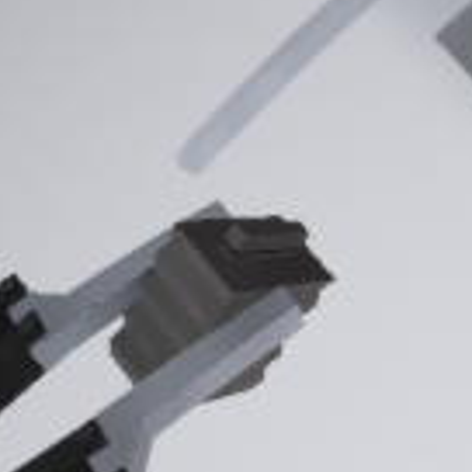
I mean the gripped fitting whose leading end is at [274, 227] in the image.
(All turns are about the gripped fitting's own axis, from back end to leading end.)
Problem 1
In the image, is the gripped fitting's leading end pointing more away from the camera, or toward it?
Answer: Toward
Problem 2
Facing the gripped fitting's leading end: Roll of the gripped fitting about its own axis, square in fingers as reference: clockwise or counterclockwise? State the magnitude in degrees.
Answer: Counterclockwise, 9 degrees
